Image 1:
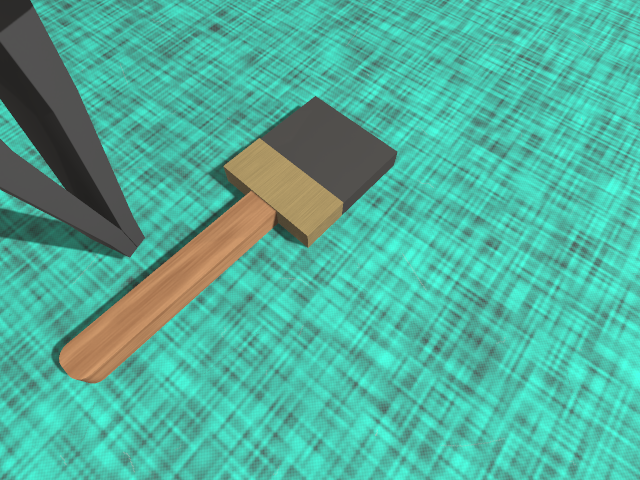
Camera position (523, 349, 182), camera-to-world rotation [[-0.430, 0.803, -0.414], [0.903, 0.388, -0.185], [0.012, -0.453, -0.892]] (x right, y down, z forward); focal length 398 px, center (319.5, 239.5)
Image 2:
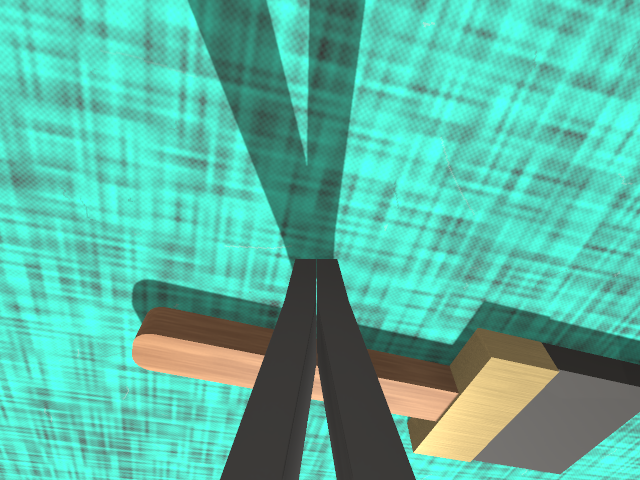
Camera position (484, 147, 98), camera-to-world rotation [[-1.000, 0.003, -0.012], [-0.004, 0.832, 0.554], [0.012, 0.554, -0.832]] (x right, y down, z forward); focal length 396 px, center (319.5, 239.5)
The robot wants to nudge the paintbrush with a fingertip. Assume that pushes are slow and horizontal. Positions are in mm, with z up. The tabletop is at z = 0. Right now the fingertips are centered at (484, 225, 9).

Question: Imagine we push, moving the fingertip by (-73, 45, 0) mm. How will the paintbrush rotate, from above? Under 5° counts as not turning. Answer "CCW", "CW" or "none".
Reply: CW

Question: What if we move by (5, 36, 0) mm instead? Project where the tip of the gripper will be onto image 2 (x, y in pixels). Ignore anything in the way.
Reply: (303, 370)

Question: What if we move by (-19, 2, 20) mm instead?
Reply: (389, 347)
